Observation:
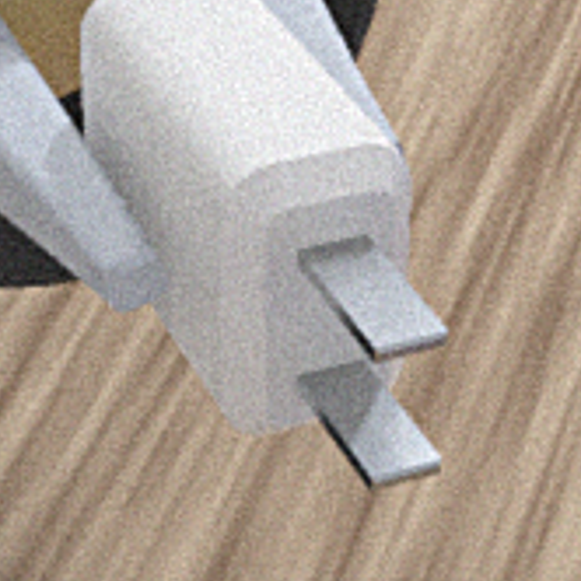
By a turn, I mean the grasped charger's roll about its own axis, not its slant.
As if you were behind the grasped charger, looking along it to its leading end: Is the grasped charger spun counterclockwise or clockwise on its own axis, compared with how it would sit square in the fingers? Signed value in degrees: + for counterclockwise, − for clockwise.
14
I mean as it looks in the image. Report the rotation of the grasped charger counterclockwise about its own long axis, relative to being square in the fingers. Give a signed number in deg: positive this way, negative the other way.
-14
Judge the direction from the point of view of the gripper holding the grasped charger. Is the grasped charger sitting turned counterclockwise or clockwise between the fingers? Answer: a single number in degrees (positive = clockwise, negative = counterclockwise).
-14
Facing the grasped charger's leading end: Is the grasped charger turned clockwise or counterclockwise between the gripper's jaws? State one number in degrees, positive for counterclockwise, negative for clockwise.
-14
